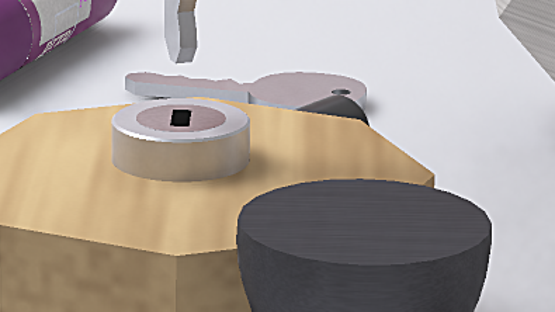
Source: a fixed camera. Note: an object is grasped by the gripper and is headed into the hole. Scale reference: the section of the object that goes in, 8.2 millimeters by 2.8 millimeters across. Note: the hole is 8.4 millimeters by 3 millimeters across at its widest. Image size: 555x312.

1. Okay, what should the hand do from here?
Turn the object 22 deg clockwise, as seen from its rear end. Then guide it straight in.
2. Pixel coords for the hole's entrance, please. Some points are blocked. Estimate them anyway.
(180, 118)
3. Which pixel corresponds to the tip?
(181, 60)
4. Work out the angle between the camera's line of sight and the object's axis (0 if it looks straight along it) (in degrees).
74
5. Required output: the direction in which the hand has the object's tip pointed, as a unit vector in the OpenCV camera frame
[0.02, 0.92, 0.40]
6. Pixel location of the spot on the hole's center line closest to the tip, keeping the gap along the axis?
(181, 60)
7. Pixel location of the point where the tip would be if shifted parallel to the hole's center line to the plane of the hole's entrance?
(180, 118)
